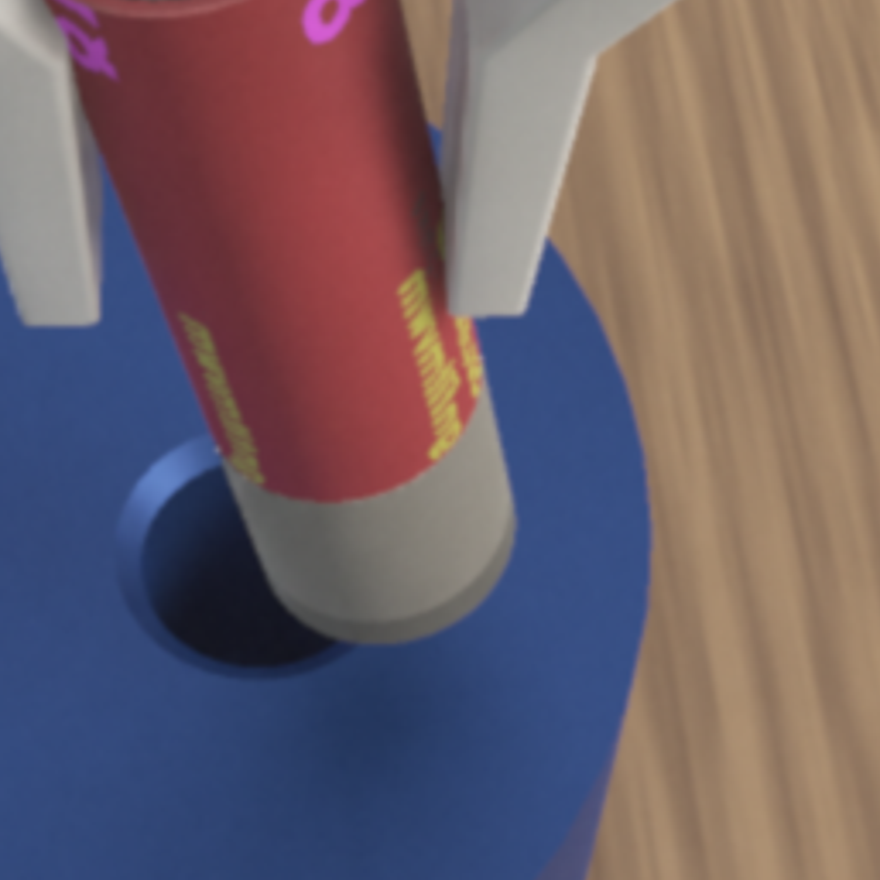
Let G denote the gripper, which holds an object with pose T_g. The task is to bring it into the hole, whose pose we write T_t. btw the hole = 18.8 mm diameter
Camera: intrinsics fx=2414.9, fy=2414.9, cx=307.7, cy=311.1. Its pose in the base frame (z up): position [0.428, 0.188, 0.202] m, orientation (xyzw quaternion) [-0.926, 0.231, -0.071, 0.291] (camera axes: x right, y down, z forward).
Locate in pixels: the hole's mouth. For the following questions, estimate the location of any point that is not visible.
[259, 548]

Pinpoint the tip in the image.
[388, 532]

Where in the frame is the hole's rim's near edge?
[257, 656]

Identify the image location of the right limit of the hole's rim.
[380, 548]

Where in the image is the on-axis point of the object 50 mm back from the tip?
[247, 73]

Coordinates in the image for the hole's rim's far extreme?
[261, 445]

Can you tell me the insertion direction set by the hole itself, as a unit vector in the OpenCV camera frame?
[0.00, 0.57, 0.82]

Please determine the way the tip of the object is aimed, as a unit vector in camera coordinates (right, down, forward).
[0.18, 0.58, 0.79]

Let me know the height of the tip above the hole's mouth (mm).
13.6 mm

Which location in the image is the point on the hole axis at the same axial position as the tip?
[256, 456]

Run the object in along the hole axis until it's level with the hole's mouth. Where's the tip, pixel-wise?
[384, 621]

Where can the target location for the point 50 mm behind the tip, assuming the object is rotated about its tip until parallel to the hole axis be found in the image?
[410, 78]

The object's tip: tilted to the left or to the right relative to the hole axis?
right

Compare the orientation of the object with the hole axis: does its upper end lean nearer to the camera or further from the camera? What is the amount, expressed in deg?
further, 1 degree

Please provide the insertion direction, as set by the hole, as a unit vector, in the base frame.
[0.00, 0.00, -1.00]

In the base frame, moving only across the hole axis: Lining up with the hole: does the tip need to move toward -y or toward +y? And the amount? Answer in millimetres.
+y, 10.1 mm

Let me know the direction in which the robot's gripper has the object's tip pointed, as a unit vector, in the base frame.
[0.15, -0.10, -0.98]

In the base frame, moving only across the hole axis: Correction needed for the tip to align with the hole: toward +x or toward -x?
-x

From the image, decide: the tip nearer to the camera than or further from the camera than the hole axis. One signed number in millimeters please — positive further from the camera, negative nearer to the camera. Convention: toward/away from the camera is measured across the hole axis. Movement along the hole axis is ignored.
-6.4

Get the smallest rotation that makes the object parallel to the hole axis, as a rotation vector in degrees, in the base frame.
[6, 9, 0]
